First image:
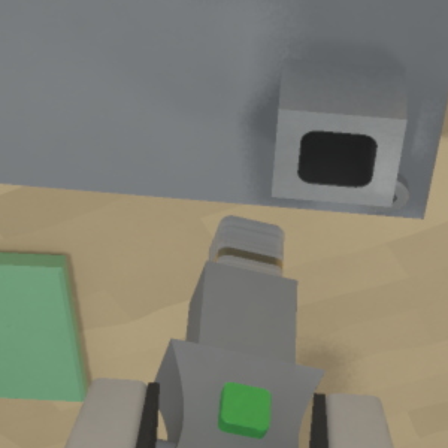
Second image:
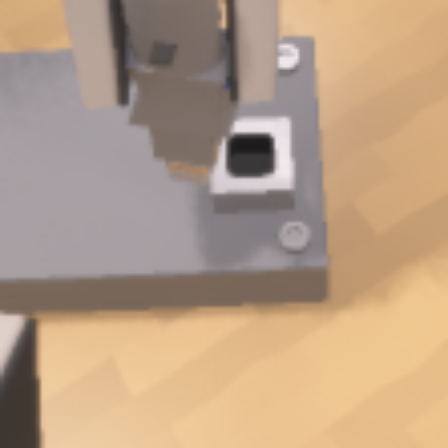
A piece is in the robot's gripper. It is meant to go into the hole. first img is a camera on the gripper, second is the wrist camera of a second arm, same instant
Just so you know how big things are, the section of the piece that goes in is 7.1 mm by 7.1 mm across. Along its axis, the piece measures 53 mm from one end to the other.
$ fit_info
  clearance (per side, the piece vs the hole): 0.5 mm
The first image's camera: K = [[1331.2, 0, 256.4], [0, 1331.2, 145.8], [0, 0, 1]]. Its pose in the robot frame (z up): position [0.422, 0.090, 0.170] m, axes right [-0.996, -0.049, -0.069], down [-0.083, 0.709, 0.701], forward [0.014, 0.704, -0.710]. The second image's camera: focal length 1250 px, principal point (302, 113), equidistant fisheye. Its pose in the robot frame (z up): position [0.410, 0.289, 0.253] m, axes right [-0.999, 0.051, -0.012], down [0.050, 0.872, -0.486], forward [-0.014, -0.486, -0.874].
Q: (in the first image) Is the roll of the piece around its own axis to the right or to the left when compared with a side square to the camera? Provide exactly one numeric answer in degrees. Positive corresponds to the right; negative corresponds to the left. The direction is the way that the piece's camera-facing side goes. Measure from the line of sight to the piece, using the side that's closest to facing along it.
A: 13

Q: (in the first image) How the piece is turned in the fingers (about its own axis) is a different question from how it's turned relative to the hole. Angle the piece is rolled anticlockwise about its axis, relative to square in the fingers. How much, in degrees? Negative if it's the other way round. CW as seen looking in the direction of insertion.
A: -13

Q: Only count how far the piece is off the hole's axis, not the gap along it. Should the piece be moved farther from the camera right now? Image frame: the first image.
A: No

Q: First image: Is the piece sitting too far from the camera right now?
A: Yes

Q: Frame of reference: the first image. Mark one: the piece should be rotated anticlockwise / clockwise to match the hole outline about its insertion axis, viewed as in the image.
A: anticlockwise

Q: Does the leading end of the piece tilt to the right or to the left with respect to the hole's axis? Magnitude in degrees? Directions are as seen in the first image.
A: Left, 1°
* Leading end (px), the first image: (246, 240)
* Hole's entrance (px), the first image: (336, 159)
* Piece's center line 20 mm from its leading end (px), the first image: (236, 394)
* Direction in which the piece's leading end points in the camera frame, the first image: [0.04, -0.69, 0.72]
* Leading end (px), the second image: (193, 164)
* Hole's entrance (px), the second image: (250, 154)
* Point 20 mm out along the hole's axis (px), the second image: (244, 95)
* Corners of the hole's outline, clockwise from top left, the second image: (226, 135), (273, 132), (275, 175), (227, 177)
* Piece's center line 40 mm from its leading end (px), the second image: (173, 24)
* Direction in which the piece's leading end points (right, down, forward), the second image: [-0.01, 0.50, 0.87]
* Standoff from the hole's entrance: 8.0 mm
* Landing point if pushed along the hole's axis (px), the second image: (197, 186)
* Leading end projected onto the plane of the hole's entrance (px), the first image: (251, 186)
